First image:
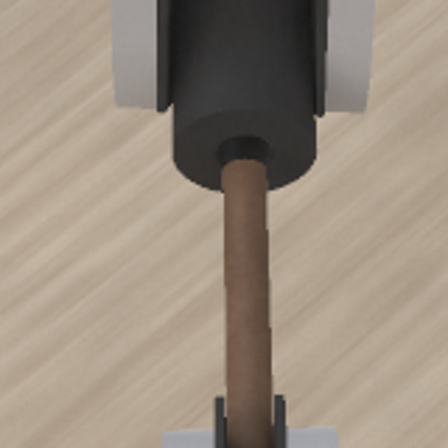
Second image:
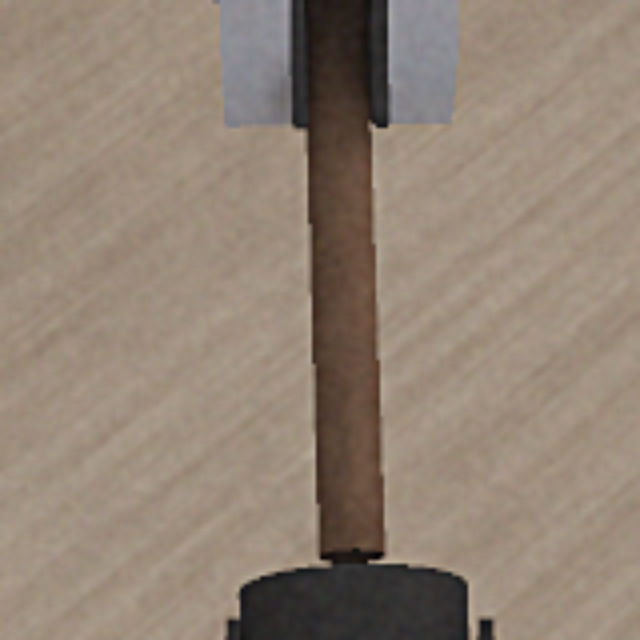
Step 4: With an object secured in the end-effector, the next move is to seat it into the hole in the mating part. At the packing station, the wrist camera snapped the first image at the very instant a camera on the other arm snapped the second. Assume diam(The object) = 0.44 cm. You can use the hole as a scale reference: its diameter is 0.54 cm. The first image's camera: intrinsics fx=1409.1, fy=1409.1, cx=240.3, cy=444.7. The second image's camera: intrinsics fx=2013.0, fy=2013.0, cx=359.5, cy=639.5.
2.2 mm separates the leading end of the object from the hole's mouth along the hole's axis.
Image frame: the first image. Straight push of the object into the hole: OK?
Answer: Yes. It's lined up and straight, so guide it straight in.
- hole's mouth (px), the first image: (244, 153)
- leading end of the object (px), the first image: (244, 171)
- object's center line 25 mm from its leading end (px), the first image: (249, 394)
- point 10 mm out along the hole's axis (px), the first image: (246, 238)
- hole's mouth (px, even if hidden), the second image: (353, 589)
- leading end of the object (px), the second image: (352, 556)
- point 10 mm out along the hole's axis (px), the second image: (348, 440)
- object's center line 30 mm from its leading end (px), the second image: (338, 125)
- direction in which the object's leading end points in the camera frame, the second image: [0.03, 0.98, -0.19]
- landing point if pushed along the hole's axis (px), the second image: (353, 589)
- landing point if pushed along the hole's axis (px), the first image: (244, 153)

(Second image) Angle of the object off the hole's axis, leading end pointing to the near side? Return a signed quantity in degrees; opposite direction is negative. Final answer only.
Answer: 0.0
